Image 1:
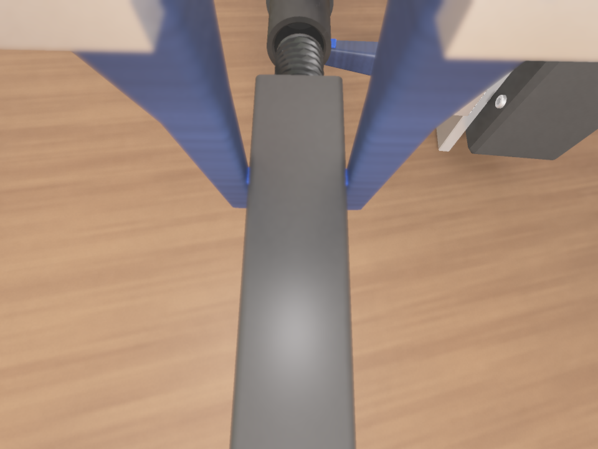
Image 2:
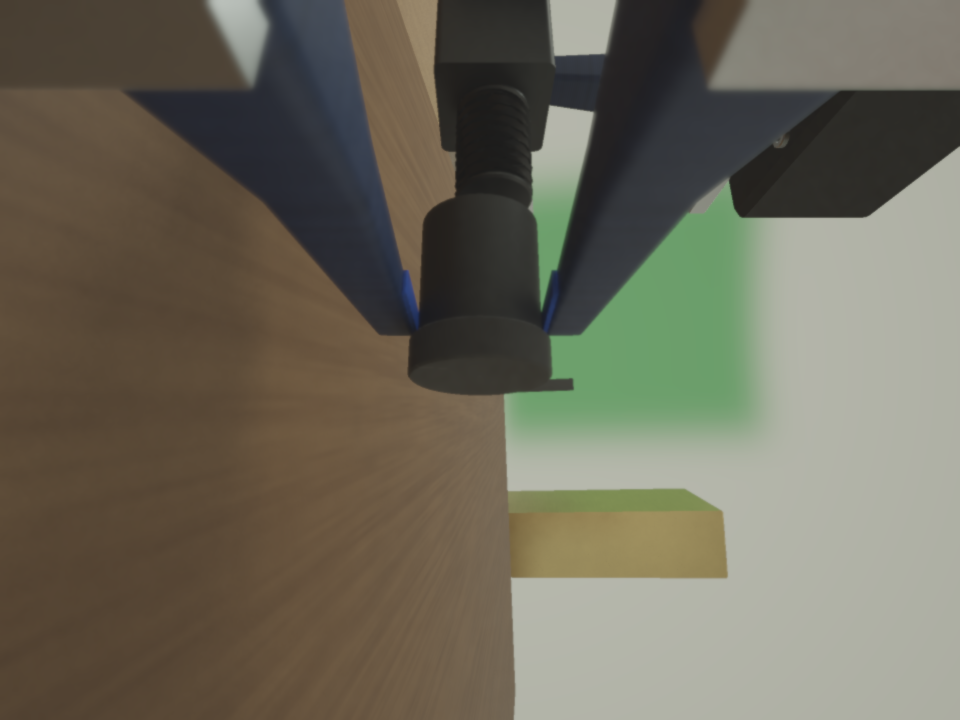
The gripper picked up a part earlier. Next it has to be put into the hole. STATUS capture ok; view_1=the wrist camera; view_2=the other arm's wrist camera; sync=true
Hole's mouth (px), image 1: (298, 49)
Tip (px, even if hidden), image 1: (299, 55)
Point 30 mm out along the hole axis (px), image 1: (297, 117)
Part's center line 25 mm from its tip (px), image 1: (298, 114)
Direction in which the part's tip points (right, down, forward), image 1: [0.01, -0.93, 0.38]
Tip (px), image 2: (494, 201)
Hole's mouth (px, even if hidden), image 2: (479, 229)
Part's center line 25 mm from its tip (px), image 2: (493, 102)
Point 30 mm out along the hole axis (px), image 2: (479, 108)
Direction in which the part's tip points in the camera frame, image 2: [0.00, 0.95, -0.31]
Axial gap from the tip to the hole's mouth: 6.4 mm
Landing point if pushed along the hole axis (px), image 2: (494, 229)
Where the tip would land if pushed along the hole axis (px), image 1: (299, 41)
